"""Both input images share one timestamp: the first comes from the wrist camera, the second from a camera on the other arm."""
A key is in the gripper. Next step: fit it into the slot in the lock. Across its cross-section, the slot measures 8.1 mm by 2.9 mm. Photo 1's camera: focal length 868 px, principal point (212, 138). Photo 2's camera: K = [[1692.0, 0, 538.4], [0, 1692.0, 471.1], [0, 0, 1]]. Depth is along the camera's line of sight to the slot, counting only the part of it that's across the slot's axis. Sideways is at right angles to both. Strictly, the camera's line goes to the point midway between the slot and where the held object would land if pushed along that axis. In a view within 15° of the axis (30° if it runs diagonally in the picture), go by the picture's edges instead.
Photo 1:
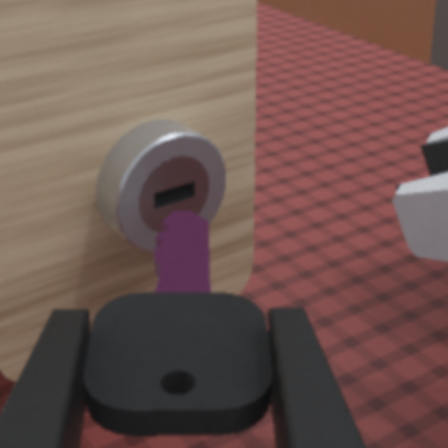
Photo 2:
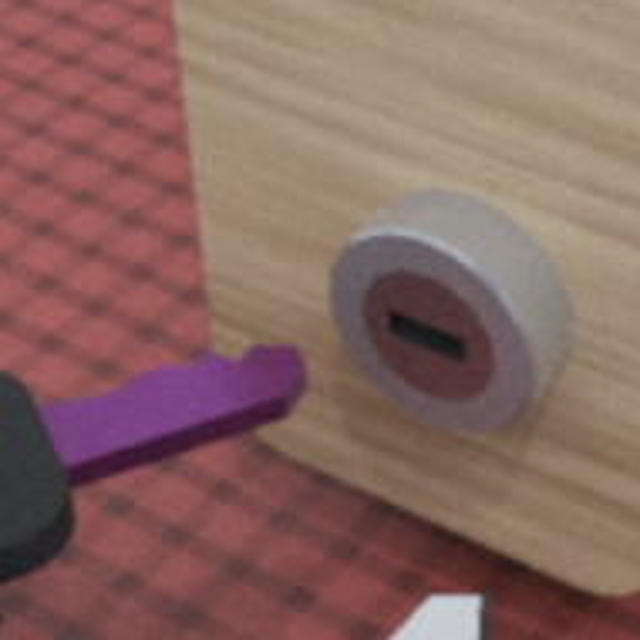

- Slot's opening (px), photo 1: (174, 194)
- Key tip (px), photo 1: (182, 218)
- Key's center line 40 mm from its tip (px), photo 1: (177, 404)
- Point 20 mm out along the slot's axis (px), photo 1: (245, 245)
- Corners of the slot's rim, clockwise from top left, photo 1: (153, 193), (194, 180), (195, 196), (154, 209)
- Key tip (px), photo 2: (302, 366)
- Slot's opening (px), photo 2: (427, 336)
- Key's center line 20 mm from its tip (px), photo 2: (70, 441)
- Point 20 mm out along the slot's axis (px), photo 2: (296, 472)
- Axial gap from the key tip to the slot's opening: 11.2 mm
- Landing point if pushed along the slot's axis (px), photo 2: (375, 295)
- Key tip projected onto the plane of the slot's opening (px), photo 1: (145, 191)

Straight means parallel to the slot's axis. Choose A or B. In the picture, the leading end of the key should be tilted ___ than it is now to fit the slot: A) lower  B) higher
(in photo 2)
B

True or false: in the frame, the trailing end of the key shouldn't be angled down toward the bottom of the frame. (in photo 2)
False

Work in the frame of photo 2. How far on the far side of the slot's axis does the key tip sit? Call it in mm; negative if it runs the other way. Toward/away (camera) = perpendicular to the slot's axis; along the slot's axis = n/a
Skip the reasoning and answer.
1.1

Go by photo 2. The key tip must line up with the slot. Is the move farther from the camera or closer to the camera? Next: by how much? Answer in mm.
Closer, 1.1 mm

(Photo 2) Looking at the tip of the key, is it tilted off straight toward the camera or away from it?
Toward

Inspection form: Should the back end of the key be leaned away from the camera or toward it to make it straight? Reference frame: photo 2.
The back end should be leaned 22° toward the camera.

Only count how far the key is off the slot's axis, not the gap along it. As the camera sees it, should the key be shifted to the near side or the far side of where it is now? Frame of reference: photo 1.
the far side

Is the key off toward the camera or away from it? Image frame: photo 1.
toward
